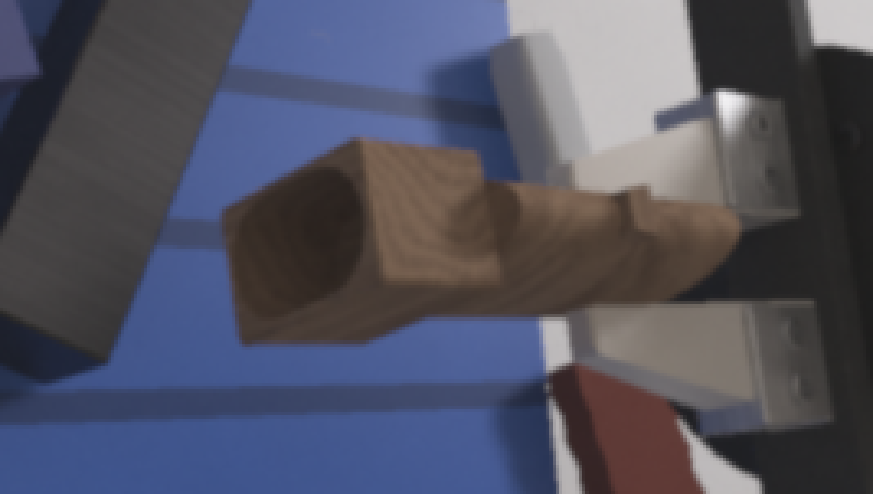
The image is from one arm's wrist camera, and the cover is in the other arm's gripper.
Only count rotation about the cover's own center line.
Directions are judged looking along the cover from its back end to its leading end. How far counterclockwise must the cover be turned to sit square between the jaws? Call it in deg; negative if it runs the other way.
+5

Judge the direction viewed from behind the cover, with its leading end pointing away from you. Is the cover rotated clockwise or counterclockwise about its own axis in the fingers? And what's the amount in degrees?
Clockwise, 5°

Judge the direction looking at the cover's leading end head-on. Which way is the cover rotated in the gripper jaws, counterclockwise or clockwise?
Counterclockwise
